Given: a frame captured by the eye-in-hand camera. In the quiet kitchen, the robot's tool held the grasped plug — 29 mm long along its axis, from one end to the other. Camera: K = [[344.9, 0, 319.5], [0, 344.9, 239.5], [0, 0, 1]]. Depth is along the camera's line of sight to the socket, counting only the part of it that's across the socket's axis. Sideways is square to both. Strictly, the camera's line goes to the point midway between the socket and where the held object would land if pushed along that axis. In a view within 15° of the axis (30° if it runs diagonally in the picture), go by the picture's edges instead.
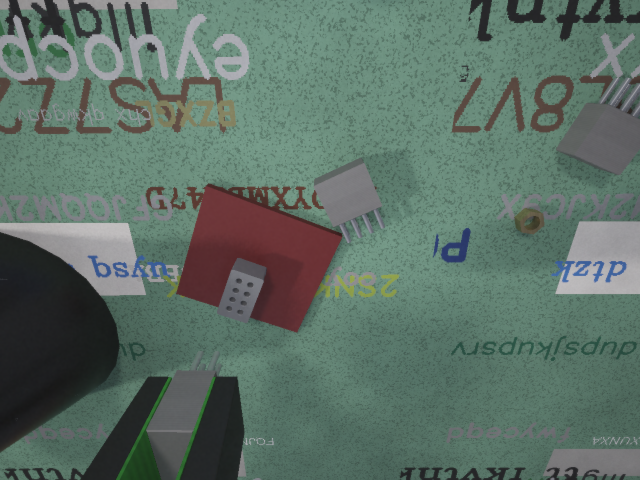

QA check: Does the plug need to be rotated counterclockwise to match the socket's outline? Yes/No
No
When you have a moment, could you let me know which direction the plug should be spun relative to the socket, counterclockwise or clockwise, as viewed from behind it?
Clockwise
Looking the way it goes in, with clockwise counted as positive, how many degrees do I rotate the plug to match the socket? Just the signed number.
+22
